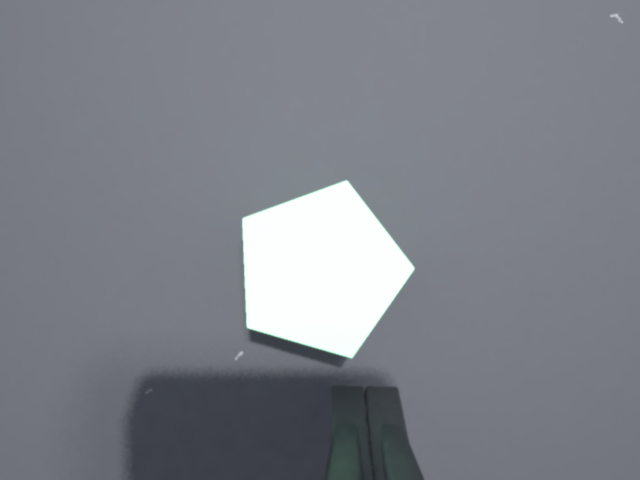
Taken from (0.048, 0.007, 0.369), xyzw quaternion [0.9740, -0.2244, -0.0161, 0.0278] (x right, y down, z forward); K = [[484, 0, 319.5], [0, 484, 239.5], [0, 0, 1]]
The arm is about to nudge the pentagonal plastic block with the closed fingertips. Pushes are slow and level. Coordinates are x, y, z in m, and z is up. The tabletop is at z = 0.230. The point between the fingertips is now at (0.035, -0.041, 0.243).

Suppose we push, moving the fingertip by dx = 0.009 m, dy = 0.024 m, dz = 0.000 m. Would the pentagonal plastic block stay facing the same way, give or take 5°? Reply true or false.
false

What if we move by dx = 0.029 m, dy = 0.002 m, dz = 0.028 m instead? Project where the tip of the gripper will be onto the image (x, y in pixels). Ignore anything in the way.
(496, 377)

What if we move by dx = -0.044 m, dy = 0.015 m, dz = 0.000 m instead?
(191, 415)
